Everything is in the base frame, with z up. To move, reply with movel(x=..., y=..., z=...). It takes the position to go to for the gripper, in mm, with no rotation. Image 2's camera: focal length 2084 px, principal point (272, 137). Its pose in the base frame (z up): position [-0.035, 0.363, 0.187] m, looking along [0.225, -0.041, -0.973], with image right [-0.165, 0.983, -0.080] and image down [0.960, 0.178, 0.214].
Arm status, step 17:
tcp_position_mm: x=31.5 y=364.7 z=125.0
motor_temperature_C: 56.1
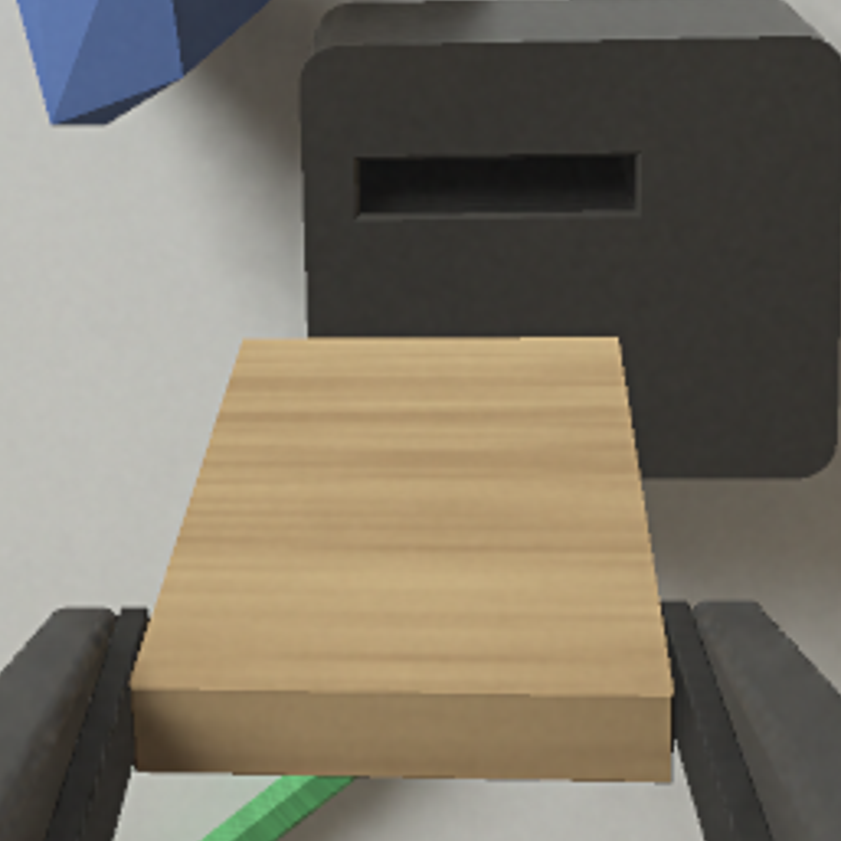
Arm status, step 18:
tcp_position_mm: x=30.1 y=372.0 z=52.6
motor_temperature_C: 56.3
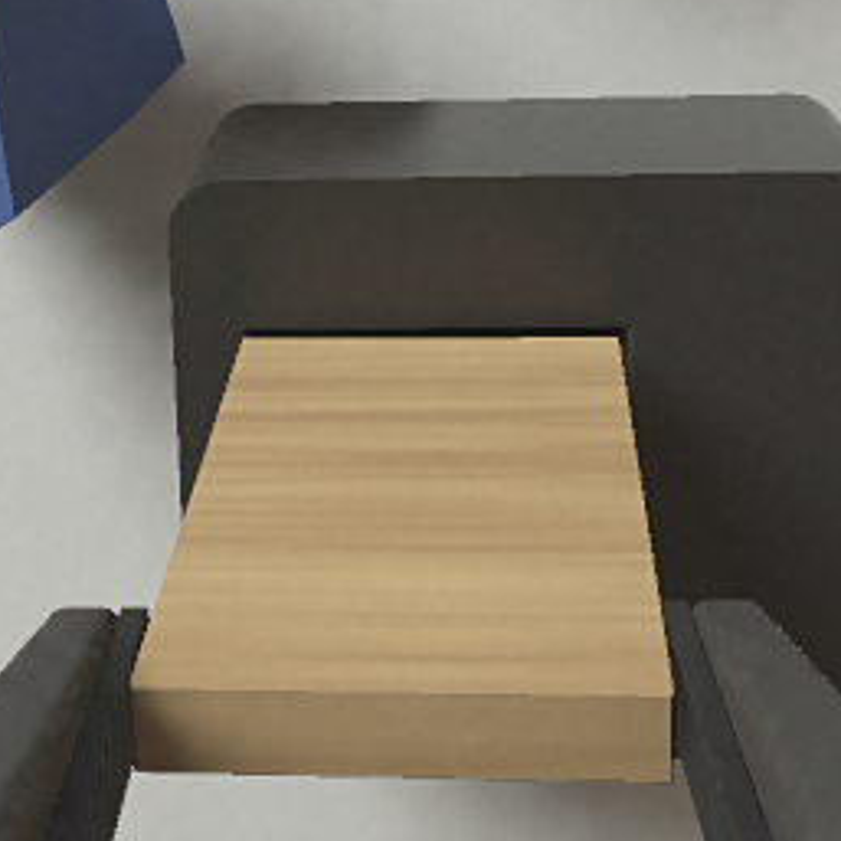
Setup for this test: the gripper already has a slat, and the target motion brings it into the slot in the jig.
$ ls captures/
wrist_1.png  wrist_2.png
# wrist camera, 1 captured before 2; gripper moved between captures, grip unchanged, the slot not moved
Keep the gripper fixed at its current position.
movel(x=30.1, y=372.0, z=52.6)

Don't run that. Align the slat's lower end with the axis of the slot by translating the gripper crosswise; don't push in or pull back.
movel(x=31.1, y=372.9, z=52.6)

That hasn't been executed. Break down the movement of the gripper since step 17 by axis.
x=-1.4 y=7.3 z=-72.4
